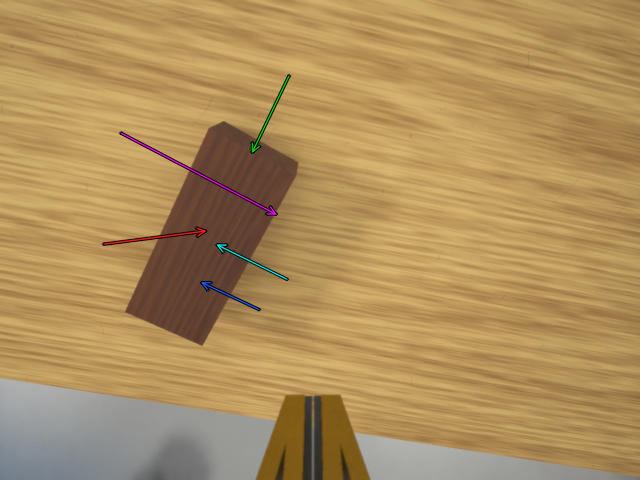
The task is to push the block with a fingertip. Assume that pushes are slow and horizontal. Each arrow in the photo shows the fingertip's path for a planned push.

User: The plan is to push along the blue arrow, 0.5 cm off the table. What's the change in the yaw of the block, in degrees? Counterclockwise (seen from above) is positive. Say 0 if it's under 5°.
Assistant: -22
